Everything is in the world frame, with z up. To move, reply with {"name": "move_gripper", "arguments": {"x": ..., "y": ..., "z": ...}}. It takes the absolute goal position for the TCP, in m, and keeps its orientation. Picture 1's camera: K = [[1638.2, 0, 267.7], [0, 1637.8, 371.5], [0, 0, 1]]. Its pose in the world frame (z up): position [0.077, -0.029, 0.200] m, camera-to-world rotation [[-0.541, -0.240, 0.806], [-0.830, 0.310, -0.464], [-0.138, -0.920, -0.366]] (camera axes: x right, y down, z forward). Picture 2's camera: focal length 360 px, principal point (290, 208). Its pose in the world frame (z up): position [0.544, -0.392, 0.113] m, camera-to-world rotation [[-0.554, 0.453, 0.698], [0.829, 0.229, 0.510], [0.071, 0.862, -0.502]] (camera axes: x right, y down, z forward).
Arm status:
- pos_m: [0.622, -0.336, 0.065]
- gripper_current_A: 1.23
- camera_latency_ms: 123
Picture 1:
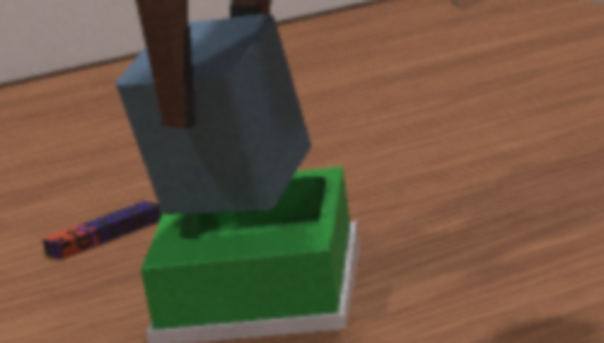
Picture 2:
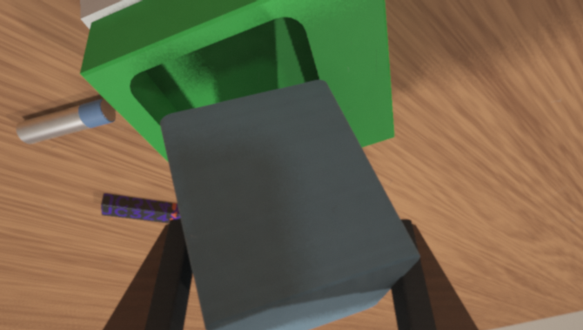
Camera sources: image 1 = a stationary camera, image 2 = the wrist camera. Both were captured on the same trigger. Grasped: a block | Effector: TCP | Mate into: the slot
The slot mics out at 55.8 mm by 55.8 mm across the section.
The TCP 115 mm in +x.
{"name": "move_gripper", "arguments": {"x": 0.737, "y": -0.336, "z": 0.065}}
